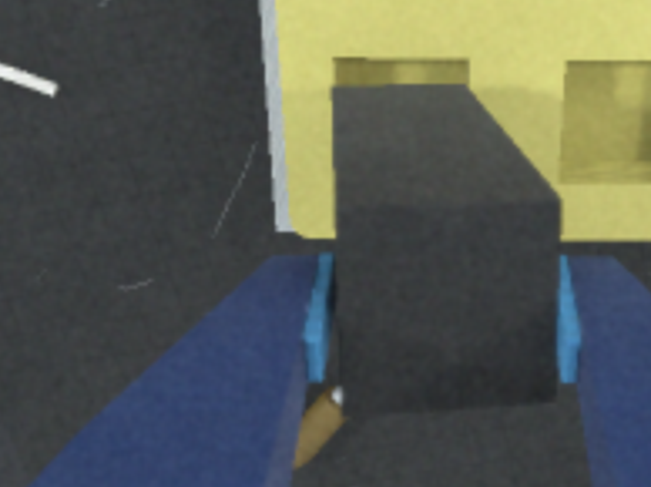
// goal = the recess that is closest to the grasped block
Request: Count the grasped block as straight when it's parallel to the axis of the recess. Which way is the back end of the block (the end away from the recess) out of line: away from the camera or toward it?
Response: Toward it
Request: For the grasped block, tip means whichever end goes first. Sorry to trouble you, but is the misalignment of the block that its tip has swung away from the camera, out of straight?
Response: Yes
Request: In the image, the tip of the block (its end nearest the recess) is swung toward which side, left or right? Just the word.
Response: left
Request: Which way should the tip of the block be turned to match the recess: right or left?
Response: Right
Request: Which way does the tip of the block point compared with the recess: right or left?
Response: Left
